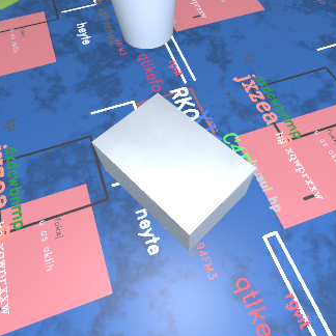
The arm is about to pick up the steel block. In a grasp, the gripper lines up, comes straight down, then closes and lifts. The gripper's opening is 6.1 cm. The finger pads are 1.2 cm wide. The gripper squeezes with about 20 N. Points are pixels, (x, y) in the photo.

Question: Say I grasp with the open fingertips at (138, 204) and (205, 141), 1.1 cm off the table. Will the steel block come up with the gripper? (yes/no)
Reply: yes
